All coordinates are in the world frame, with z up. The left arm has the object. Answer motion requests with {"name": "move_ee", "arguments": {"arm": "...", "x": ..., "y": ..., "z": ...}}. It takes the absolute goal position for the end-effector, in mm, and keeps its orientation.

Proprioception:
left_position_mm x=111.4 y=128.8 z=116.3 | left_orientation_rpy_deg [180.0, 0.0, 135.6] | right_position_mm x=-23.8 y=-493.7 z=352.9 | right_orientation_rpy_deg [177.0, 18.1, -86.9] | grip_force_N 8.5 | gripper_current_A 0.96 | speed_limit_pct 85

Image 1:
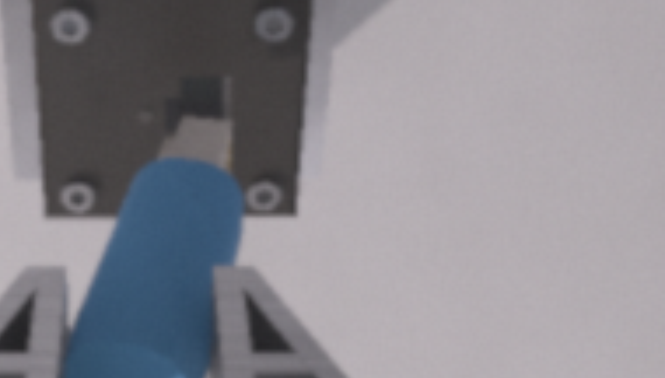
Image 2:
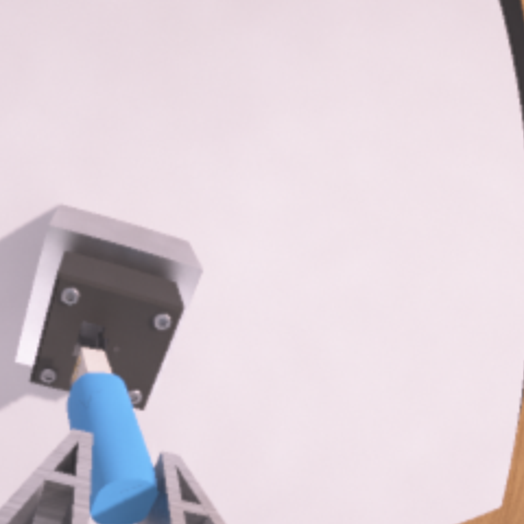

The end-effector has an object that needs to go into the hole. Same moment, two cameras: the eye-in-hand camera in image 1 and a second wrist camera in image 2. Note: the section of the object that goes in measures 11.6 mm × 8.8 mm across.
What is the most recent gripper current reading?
0.96 A
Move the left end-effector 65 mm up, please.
{"name": "move_ee", "arguments": {"arm": "left", "x": 111.4, "y": 128.8, "z": 181.3}}
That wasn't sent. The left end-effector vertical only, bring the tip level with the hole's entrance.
{"name": "move_ee", "arguments": {"arm": "left", "x": 111.4, "y": 128.8, "z": 102.6}}
